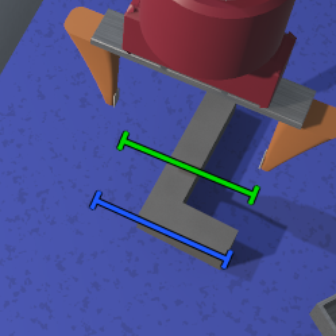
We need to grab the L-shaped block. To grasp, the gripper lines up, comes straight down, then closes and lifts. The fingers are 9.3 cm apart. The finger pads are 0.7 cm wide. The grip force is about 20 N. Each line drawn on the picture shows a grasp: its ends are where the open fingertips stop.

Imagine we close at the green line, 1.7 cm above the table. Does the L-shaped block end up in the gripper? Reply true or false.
true
